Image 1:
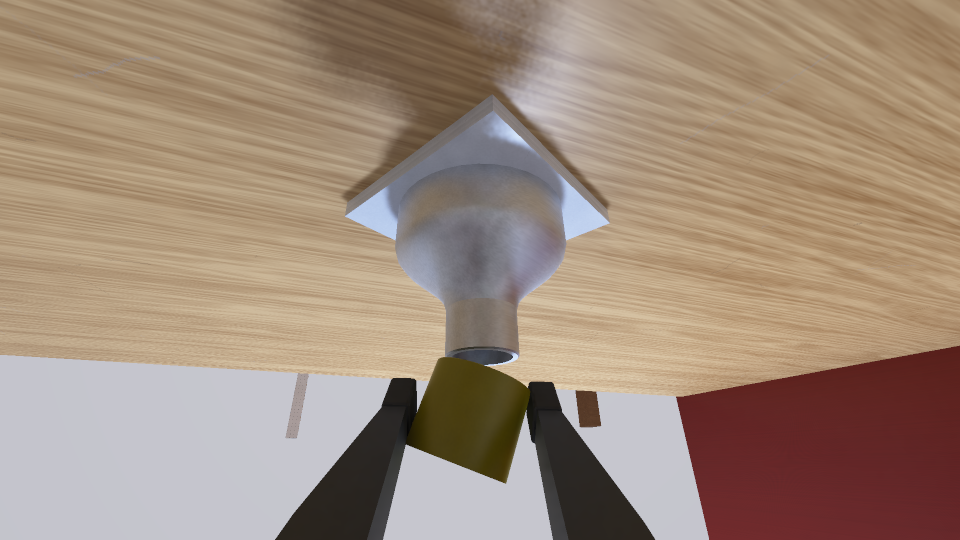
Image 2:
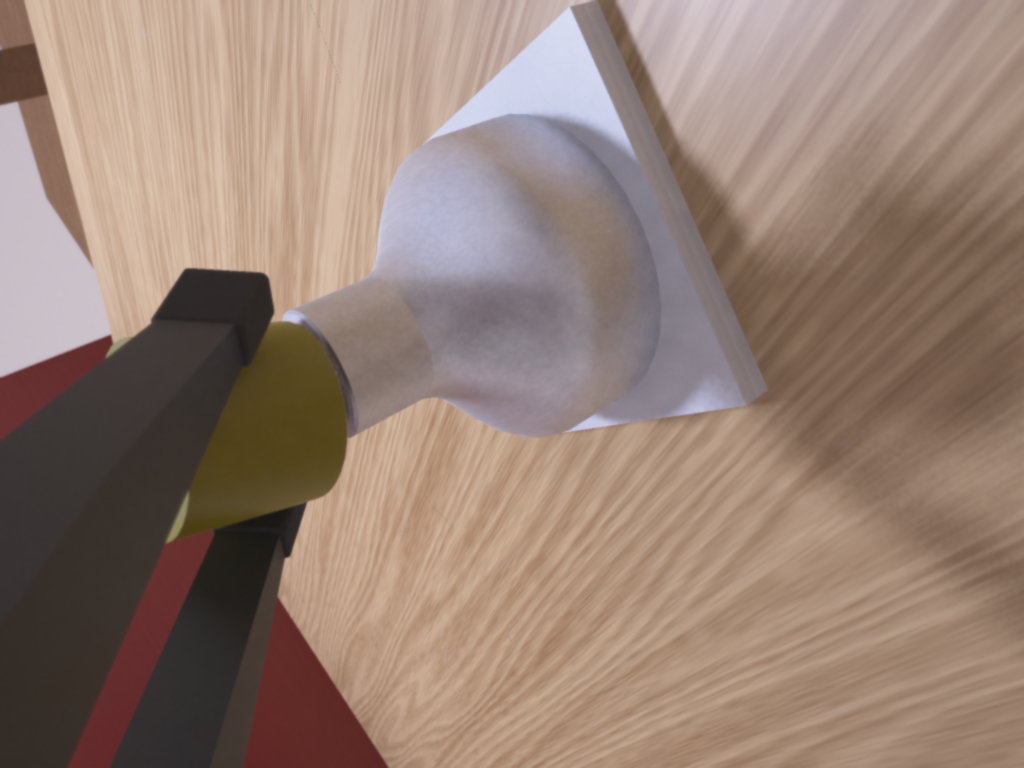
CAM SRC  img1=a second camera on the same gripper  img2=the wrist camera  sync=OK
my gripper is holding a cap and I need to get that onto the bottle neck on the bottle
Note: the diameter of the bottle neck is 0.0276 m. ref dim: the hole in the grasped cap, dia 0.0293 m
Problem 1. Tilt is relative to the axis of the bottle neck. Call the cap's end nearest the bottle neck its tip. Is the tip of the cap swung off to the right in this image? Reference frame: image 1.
Yes.

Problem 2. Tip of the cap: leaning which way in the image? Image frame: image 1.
Right

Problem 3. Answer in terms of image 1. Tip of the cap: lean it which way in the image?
Left

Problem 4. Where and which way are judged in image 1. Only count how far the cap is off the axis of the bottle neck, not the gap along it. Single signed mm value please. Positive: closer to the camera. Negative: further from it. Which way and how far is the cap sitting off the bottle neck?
5.9

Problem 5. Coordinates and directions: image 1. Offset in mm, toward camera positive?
5.9 mm
